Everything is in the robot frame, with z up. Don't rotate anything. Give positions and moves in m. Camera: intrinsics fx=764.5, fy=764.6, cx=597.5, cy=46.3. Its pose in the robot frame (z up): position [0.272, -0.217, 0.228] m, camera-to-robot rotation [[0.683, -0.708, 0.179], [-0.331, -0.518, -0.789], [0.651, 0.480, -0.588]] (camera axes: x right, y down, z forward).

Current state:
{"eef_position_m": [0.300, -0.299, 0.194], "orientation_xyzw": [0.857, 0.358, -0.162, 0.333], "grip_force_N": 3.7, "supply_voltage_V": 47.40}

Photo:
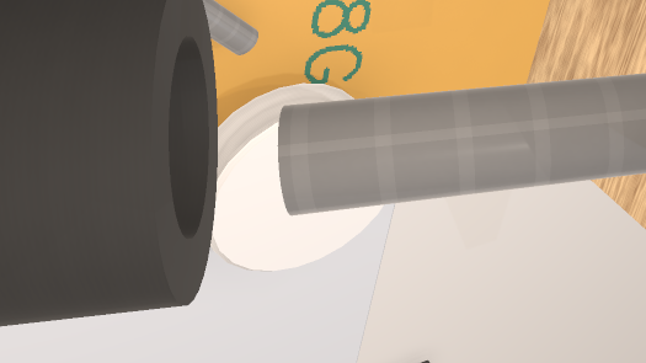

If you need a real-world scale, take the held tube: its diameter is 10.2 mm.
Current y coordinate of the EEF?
-0.299
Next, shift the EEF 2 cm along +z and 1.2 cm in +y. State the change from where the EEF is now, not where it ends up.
[0.000, 0.012, 0.020]
